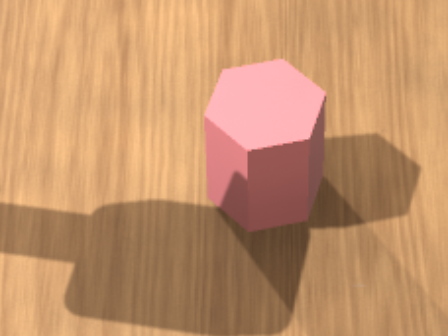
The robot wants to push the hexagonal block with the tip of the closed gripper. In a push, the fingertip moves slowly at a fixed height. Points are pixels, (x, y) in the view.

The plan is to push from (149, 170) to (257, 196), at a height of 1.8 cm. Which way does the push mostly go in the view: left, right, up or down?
right

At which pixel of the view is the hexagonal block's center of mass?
(265, 146)

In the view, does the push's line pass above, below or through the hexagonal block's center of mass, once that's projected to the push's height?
Below it

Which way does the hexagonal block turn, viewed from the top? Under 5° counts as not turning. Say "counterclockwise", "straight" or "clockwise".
counterclockwise
